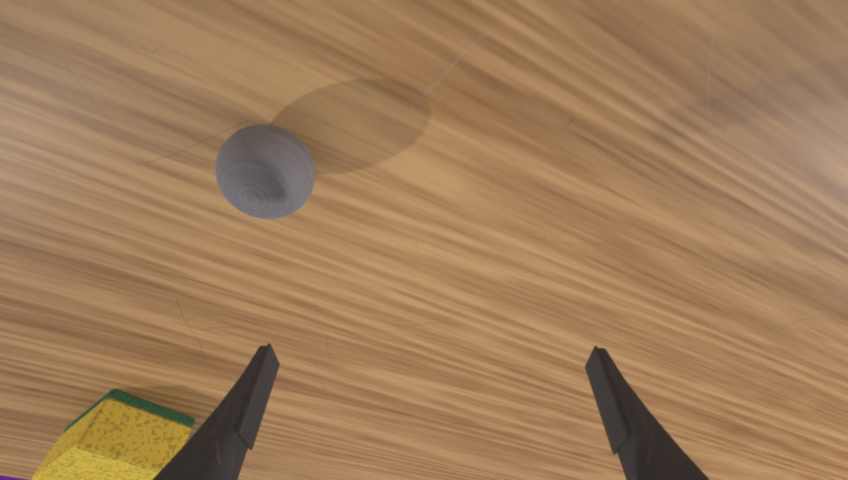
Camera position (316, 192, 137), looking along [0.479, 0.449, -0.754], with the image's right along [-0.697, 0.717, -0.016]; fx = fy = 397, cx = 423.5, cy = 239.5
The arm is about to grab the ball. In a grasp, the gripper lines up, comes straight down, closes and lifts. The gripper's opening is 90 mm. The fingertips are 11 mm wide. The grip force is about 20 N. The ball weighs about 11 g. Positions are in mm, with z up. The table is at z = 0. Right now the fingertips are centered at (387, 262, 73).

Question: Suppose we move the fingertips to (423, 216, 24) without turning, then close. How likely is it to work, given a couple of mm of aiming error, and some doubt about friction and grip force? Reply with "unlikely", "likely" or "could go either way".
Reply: unlikely

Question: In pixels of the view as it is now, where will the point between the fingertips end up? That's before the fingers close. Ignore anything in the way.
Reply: (275, 226)

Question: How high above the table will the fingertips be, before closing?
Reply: 24 mm
